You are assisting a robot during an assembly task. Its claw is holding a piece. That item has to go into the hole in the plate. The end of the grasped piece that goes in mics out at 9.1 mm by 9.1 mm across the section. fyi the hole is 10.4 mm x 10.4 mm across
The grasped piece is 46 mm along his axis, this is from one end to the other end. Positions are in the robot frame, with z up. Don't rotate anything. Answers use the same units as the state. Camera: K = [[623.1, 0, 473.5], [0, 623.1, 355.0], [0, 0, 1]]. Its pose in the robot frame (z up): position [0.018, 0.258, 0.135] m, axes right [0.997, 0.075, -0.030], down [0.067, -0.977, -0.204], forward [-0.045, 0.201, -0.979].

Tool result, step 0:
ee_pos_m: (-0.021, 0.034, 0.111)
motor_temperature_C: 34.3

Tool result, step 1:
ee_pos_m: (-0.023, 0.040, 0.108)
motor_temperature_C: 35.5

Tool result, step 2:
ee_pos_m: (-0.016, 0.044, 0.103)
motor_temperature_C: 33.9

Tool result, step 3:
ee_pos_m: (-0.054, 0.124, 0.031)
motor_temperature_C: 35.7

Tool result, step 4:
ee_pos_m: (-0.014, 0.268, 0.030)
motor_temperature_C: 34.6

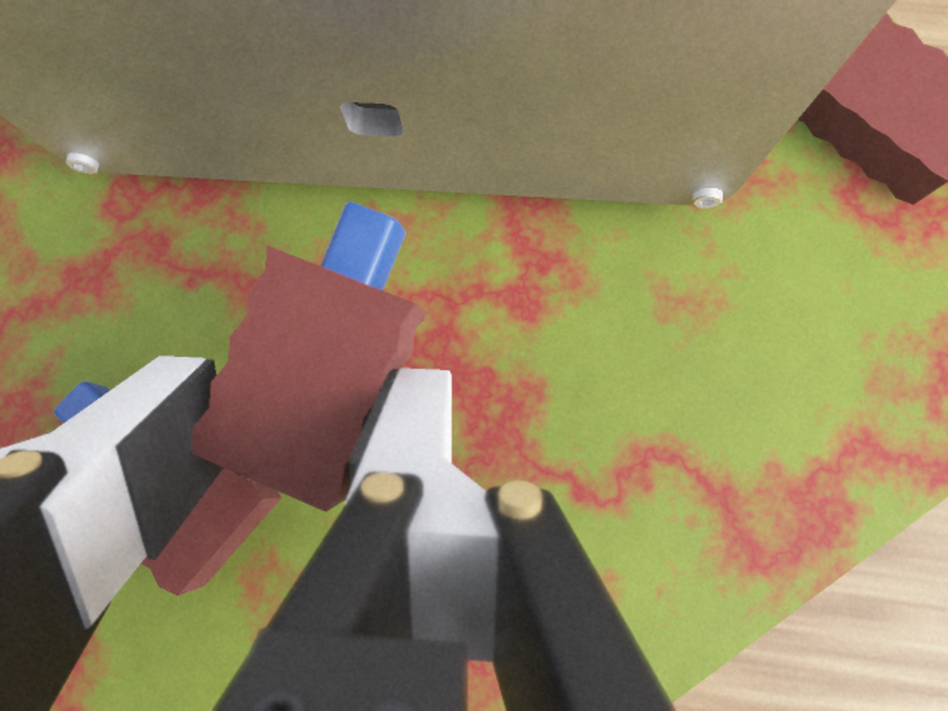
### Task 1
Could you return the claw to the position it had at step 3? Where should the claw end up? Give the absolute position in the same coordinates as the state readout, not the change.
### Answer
(-0.054, 0.124, 0.031)
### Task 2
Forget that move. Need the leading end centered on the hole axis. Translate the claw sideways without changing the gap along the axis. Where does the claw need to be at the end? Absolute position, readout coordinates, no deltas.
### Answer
(-0.019, 0.268, 0.023)
